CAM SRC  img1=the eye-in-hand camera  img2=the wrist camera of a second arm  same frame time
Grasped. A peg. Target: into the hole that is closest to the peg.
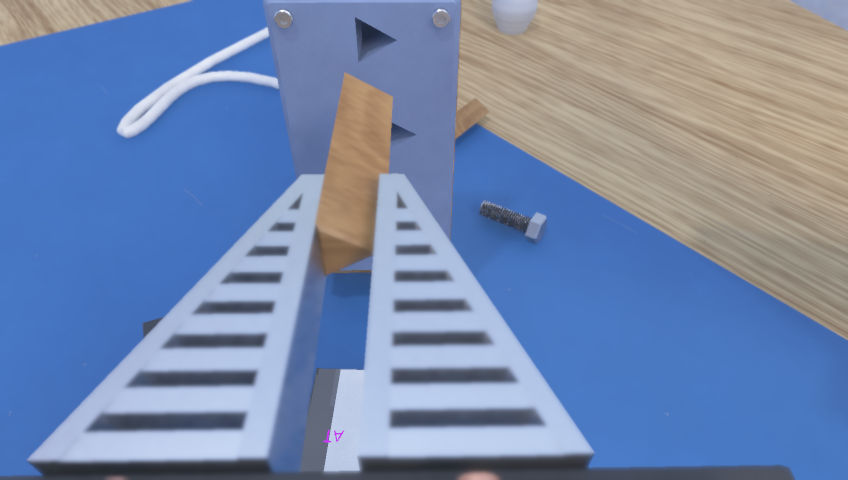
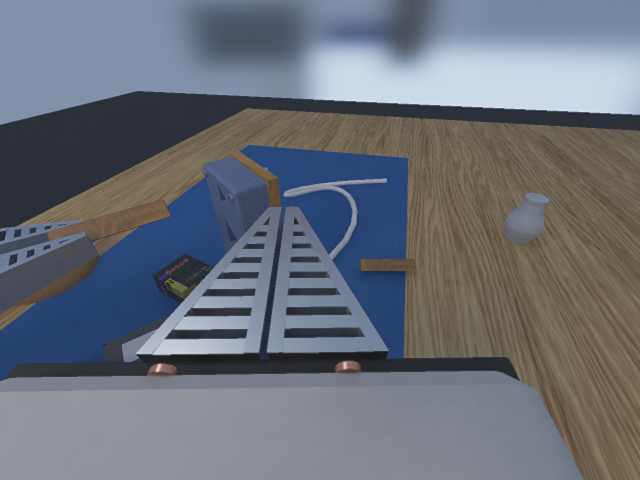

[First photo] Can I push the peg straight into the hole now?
Yes. It's lined up and straight, so slide it straight in.
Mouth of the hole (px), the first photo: [370, 40]
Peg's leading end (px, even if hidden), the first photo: [362, 95]
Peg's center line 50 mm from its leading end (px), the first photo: [343, 237]
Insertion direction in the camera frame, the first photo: [-0.01, -0.68, 0.74]
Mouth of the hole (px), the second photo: [221, 194]
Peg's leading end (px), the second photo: [168, 210]
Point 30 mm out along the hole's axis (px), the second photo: [171, 209]
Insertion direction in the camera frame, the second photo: [0.80, -0.37, 0.47]
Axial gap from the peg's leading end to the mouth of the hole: 31.8 mm
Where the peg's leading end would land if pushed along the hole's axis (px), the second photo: [221, 194]
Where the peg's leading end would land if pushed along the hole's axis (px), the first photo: [370, 40]
